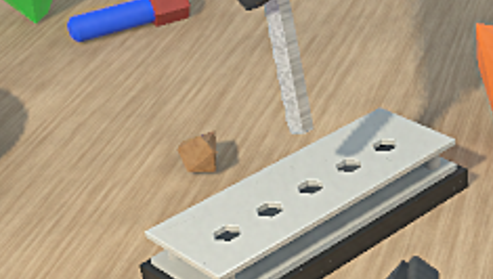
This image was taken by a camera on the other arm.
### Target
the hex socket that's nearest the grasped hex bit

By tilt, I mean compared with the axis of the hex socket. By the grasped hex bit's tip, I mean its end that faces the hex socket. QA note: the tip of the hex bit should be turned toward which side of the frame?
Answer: Left
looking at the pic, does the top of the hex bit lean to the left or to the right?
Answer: left
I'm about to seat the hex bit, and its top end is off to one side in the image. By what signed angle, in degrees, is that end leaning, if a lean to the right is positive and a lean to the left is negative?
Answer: -3°
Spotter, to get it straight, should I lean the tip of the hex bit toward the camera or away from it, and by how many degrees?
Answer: Away from the camera, 6°
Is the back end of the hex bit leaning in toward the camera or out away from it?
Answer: away
